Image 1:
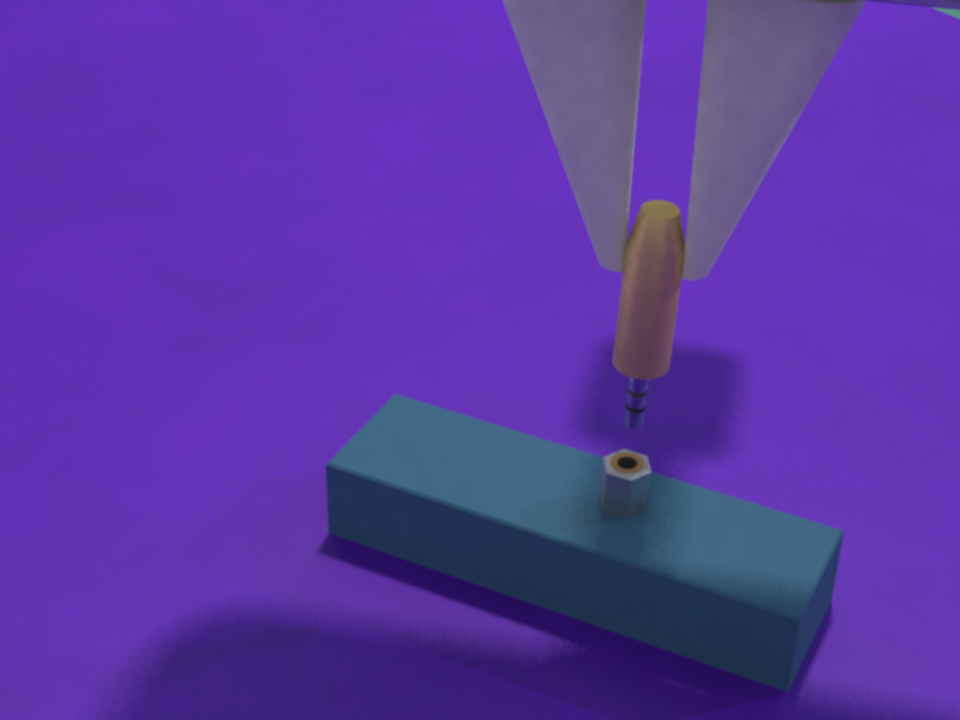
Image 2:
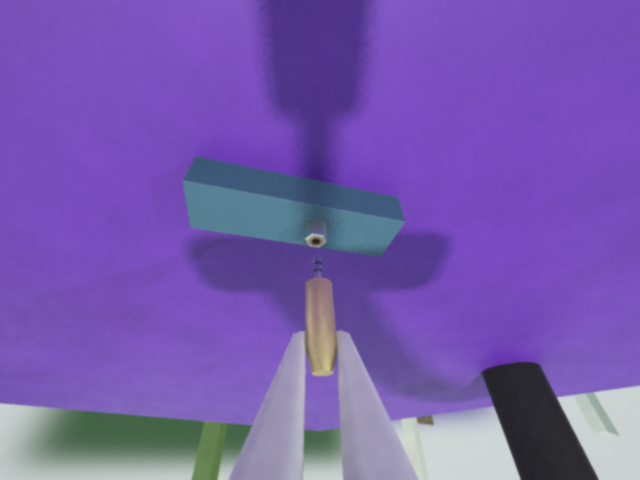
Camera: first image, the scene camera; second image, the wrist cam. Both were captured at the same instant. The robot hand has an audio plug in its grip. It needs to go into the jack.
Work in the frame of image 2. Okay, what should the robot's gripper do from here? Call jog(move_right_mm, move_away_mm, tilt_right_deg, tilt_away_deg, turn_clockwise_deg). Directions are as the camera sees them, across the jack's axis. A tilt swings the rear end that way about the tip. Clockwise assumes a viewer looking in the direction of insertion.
jog(-0.5, 0.4, -2, 0, 0)
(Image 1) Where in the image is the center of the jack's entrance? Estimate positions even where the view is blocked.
(627,463)
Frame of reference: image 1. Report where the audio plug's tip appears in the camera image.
(633,426)
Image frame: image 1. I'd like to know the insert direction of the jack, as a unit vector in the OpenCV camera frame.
[-0.02, 0.83, 0.55]
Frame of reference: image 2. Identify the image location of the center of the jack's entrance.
(315,241)
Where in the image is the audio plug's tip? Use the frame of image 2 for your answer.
(317,255)
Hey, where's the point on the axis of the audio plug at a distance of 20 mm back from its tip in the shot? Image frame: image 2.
(319,298)
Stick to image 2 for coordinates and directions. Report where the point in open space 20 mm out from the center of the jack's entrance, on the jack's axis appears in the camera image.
(315,280)
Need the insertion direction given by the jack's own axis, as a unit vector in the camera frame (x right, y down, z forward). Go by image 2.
[-0.01, -0.76, 0.65]
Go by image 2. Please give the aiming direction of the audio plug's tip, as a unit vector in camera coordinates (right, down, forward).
[-0.05, -0.76, 0.65]
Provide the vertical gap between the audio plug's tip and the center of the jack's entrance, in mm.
8
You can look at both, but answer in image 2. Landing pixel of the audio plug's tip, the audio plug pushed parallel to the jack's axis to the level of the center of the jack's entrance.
(317,240)
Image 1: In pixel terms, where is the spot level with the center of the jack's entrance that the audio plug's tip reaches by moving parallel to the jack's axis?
(630,462)
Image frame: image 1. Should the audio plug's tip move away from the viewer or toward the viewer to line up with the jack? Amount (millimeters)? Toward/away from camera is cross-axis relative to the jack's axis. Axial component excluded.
0 mm
